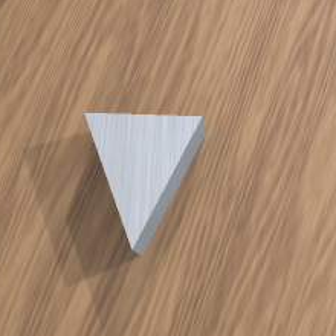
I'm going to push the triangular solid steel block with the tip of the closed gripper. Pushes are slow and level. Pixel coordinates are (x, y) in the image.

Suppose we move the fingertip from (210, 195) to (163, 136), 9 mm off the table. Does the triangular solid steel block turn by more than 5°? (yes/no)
yes
